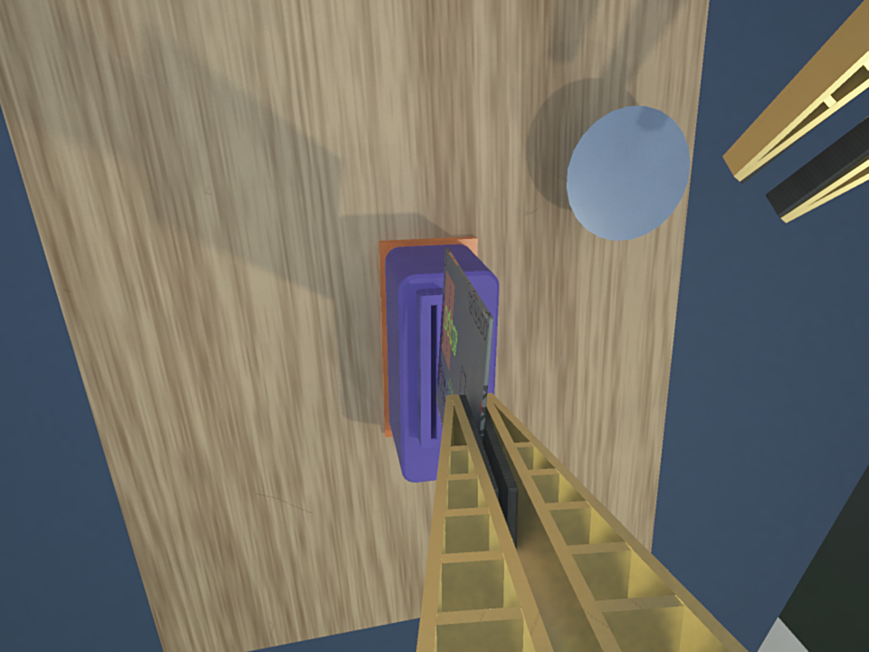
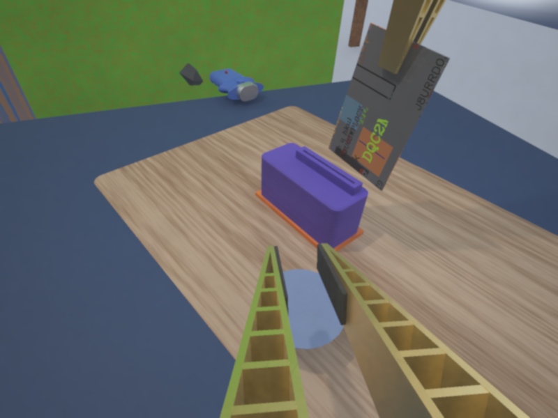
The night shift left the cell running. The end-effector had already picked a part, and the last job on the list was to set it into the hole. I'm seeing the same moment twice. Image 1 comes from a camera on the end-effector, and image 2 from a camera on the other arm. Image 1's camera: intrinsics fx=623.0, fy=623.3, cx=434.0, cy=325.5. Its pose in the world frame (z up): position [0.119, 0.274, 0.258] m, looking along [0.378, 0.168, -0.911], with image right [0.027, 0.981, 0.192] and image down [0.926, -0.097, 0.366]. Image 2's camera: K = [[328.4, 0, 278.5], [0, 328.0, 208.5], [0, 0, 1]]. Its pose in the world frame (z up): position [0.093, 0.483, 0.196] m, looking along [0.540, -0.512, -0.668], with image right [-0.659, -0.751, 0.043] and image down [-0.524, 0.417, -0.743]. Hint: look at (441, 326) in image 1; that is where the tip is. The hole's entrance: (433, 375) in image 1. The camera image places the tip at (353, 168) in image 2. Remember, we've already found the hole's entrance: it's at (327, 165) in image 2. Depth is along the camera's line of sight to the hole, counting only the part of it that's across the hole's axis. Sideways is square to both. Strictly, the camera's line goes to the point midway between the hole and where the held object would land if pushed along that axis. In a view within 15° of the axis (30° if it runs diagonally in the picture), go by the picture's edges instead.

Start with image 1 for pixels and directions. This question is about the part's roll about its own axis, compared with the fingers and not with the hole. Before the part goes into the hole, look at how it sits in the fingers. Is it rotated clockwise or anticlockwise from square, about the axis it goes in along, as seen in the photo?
It's rotated clockwise from square.

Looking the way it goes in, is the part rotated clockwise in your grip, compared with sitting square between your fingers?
Yes

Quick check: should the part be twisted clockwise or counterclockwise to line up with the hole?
counterclockwise

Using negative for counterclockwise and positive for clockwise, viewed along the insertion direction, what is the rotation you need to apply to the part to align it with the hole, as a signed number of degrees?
-4°

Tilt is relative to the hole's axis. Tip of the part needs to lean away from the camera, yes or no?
No

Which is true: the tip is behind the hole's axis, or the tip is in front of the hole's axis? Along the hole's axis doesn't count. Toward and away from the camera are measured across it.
In front

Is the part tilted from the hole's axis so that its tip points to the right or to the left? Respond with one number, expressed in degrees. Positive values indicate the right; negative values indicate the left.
+3

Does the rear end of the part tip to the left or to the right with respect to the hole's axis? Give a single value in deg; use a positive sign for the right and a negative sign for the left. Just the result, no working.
-3
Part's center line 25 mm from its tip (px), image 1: (449, 349)
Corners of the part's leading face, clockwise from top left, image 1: (445, 251), (447, 251), (438, 395), (436, 395)
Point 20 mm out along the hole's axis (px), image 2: (331, 142)
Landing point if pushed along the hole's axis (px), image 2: (350, 180)
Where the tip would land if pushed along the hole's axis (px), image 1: (435, 314)
